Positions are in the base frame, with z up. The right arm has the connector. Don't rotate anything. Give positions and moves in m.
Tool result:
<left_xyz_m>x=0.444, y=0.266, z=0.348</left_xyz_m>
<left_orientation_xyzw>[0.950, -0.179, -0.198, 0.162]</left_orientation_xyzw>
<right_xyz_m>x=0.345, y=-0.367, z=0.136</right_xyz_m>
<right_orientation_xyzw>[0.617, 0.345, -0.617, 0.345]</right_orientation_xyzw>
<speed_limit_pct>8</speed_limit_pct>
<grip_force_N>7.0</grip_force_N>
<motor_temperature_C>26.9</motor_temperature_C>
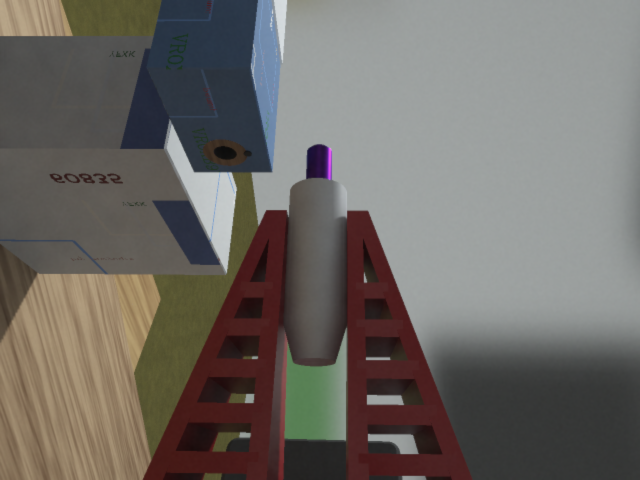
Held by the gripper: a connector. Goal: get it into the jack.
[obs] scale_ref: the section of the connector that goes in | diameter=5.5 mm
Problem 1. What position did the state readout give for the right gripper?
x=0.345, y=-0.367, z=0.136
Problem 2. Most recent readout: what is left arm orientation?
[0.950, -0.179, -0.198, 0.162]
